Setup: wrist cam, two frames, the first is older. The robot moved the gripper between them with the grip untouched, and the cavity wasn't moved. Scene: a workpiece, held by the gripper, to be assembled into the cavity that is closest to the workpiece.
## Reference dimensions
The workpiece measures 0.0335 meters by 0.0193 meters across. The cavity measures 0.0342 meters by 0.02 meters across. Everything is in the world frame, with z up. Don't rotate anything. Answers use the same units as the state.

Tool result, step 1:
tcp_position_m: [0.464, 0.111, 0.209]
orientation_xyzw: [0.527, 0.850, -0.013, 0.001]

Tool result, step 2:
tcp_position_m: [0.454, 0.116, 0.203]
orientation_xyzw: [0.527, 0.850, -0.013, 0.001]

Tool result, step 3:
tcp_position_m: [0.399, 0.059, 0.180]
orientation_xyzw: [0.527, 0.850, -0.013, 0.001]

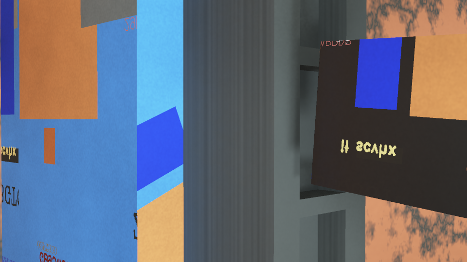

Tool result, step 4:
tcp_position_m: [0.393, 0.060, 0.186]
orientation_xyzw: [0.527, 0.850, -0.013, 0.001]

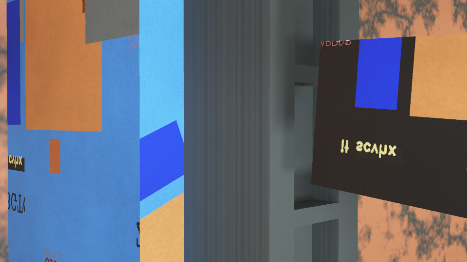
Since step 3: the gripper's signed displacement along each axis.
[-0.006, 0.001, 0.006]
